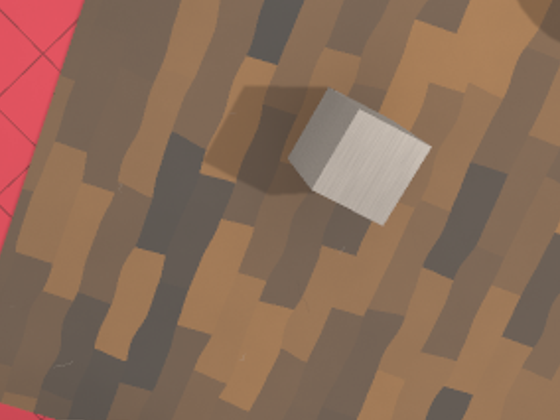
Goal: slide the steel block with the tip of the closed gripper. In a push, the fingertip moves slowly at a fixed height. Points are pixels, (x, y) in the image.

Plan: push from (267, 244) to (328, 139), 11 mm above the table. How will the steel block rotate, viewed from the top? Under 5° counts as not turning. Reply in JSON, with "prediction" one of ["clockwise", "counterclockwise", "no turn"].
{"prediction": "clockwise"}
